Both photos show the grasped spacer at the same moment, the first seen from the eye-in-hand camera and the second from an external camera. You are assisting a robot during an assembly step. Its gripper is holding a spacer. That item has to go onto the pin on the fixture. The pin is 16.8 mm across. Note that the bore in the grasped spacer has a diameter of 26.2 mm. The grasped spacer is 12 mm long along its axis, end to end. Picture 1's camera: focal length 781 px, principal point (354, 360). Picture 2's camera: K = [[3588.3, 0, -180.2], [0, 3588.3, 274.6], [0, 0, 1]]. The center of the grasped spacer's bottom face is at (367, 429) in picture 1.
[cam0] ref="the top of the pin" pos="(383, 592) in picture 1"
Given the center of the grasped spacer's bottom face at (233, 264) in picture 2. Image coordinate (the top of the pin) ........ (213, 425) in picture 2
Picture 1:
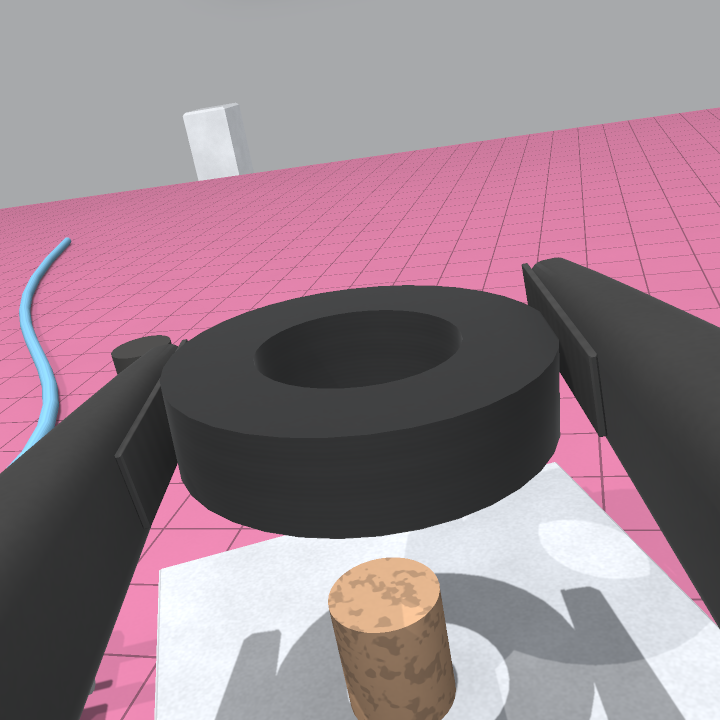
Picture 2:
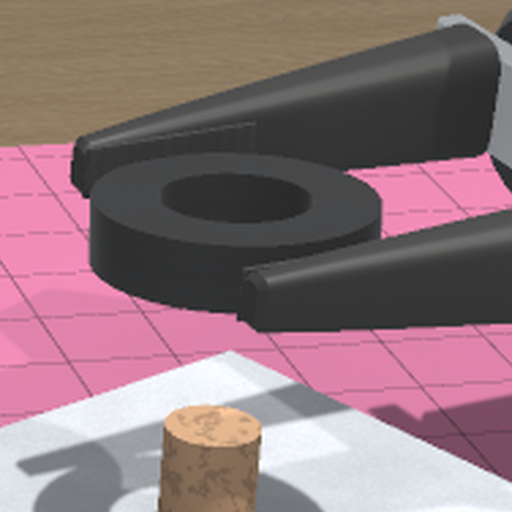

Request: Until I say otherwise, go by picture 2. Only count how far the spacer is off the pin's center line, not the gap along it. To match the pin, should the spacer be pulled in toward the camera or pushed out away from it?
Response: Pulled in
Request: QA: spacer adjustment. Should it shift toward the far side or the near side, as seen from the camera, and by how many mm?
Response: Near side, 3.6 mm
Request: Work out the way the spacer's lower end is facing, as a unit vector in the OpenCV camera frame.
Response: [0.00, 0.94, 0.34]
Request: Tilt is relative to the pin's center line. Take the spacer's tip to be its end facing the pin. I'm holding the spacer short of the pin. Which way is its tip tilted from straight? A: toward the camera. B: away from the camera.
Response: A
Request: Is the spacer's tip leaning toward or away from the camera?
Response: It's leaning toward the camera.
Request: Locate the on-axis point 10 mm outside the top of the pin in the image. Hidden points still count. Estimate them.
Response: (217, 372)
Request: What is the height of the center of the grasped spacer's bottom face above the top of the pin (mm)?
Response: 28.8
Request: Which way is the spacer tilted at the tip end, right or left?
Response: Right
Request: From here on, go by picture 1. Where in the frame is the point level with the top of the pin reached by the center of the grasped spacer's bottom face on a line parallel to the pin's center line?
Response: (399, 603)
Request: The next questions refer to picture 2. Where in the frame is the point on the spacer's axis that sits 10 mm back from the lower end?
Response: (235, 208)
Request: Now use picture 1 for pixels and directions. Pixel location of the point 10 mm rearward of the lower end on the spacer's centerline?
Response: (358, 358)
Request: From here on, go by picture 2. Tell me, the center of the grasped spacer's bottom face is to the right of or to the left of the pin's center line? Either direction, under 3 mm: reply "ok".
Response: ok
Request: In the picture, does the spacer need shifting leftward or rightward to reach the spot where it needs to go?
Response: It needs shifting leftward.
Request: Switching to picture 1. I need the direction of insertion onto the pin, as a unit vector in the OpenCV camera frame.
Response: [0.17, 0.91, 0.37]
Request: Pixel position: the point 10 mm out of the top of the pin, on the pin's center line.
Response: (372, 537)
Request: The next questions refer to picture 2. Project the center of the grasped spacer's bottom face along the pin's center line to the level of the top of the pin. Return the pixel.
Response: (220, 417)
